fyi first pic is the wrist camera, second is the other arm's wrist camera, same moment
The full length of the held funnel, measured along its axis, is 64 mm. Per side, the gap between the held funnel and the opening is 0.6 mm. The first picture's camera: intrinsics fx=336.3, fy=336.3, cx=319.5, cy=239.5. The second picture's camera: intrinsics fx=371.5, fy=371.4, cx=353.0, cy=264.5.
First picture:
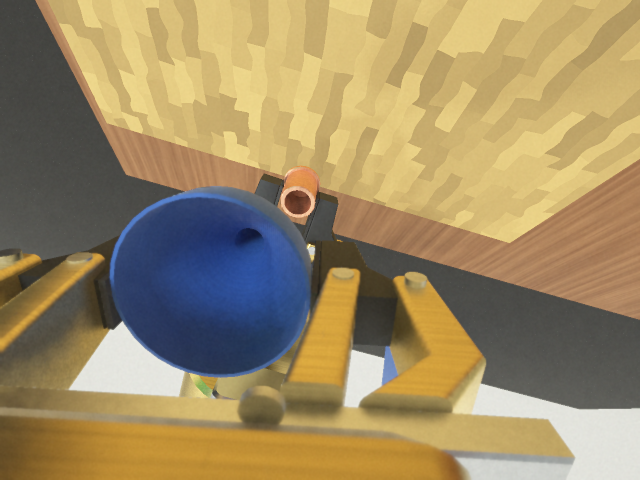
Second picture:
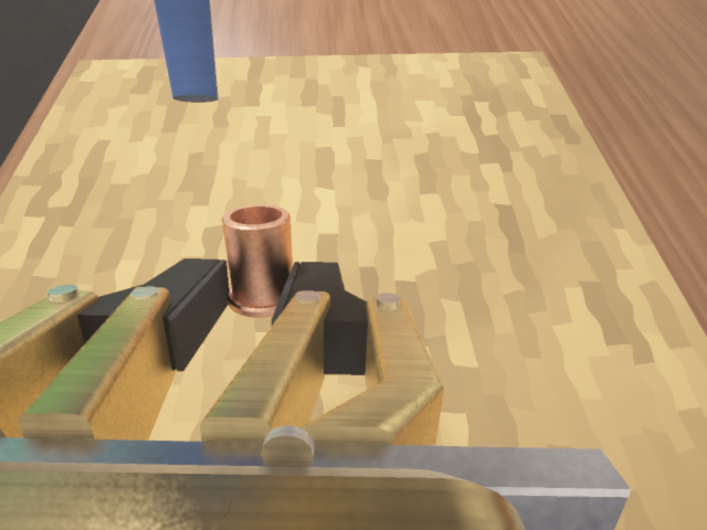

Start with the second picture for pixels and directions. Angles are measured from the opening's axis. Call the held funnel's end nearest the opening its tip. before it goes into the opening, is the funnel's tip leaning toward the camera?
yes

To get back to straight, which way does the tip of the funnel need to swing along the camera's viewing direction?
Away from the camera

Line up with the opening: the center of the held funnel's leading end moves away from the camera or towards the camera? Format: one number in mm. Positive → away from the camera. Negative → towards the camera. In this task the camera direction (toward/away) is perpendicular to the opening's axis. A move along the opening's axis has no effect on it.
-3.6

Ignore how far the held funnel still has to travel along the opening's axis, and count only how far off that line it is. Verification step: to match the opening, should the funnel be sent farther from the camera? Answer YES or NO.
NO

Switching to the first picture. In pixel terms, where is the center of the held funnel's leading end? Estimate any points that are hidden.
[266, 221]

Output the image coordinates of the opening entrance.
[297, 202]

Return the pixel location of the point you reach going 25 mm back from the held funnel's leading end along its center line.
[251, 239]

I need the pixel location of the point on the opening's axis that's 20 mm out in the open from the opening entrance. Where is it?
[293, 223]

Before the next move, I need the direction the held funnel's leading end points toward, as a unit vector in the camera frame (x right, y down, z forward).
[0.03, -0.29, 0.96]

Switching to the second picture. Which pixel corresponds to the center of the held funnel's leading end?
[195, 98]

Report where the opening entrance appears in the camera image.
[256, 215]

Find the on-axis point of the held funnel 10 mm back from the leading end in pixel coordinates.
[188, 45]

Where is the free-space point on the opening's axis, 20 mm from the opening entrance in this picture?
[247, 127]

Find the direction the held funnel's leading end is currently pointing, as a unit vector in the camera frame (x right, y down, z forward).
[0.04, 0.97, 0.25]

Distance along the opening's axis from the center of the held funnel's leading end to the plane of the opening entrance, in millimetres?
25.3 mm

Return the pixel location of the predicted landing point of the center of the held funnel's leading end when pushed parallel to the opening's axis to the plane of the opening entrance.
[213, 213]

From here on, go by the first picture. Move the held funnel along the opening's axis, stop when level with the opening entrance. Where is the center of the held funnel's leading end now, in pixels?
[275, 194]

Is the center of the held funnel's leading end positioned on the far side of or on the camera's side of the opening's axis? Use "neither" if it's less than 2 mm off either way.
neither

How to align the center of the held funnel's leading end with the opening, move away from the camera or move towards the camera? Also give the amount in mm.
0.6 mm away

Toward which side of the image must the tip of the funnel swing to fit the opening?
Left

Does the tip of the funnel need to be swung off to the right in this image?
No.

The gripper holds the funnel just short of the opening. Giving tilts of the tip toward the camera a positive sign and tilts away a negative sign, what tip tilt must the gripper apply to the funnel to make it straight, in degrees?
+14°

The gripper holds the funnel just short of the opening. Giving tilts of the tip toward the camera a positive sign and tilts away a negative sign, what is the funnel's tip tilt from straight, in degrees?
-14°
